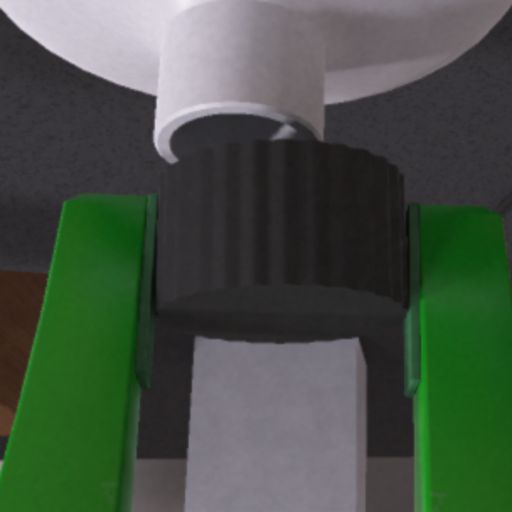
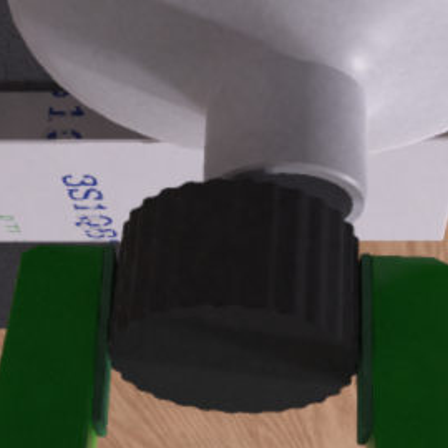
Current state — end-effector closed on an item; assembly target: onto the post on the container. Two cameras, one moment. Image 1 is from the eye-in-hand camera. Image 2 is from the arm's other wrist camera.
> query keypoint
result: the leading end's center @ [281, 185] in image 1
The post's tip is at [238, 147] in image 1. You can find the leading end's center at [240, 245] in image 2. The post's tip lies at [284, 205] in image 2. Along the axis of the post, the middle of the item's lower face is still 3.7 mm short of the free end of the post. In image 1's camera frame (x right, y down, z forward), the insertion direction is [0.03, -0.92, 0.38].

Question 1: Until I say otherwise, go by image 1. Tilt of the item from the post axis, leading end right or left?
Left
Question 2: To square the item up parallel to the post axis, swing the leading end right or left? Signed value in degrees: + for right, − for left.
2
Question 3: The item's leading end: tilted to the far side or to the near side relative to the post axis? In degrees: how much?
Near side, 6°
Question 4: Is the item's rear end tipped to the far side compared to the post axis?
Yes
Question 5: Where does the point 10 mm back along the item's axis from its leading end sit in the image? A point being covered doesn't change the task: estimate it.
[281, 299]
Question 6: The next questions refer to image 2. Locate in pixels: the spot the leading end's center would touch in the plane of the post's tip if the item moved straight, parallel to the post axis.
[241, 207]
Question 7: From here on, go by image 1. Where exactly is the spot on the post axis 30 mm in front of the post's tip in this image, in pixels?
[221, 494]
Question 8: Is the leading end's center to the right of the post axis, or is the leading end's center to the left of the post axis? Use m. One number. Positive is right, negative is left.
0.0038
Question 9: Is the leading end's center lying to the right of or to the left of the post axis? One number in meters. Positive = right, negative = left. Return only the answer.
0.0038
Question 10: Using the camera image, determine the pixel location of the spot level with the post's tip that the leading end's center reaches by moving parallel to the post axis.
[282, 145]
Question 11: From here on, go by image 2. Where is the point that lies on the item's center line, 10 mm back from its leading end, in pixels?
[233, 348]
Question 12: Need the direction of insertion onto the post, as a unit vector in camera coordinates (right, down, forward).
[0.03, -0.93, 0.36]
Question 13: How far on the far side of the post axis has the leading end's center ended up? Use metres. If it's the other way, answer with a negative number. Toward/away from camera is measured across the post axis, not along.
0.0005
